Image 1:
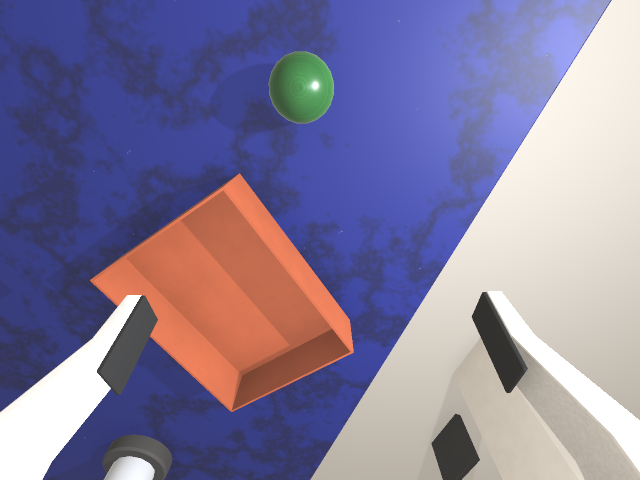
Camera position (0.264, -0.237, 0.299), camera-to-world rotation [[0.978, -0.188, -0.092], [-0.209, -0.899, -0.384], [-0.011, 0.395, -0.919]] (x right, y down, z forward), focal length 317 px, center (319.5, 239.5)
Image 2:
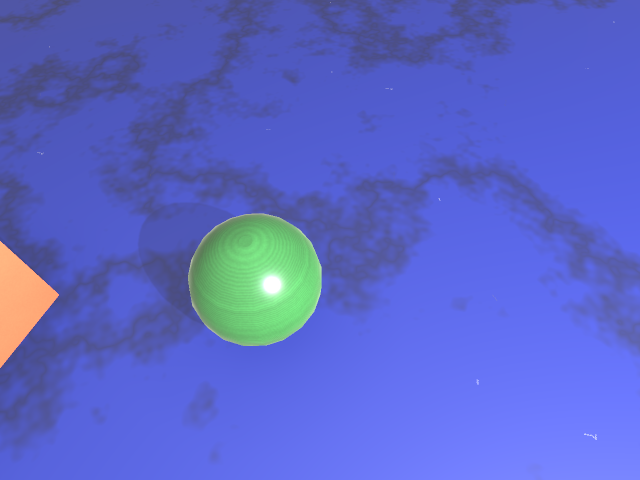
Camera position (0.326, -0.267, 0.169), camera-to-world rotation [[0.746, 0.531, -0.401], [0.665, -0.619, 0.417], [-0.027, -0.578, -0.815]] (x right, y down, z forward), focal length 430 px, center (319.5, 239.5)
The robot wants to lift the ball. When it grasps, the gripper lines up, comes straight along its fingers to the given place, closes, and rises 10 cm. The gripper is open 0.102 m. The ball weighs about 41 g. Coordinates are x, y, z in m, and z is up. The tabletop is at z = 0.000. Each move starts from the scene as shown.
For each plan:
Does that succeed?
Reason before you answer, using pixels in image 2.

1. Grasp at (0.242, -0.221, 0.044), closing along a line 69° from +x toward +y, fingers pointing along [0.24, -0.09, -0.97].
Open fingertips: (94, 298) and (361, 188)
Their height above the table: 0.044 m
Way in: clear.
The fingers overlap it by 0.005 m from their tips.
They meet a corner or a slope.
That's too steep for friction to hold.
Answer: No.

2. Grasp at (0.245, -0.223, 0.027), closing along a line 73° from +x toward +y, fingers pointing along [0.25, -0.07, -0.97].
Open fingertips: (119, 335) and (357, 214)
Their height above the table: 0.027 m
Way in: clear.
The fingers overlap it by 0.022 m from their tips.
Width at the pads: 0.049 m
Once gripped, the pads press on it about 10° from head-on.
Weight: about 41 g
Center of mass: (256, 279)
The pads can hold that.
Answer: Yes.

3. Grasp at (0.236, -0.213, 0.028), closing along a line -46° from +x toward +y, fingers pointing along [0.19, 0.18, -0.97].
Open fingertips: (255, 153) and (242, 365)
Their height above the table: 0.028 m
Way in: clear.
The fingers overlap it by 0.022 m from their tips.
Width at the pads: 0.049 m
Once gripped, the pads press on it about 10° from head-on.
Weight: about 41 g
Center of mass: (256, 279)
The pads can hold that.
Answer: Yes.
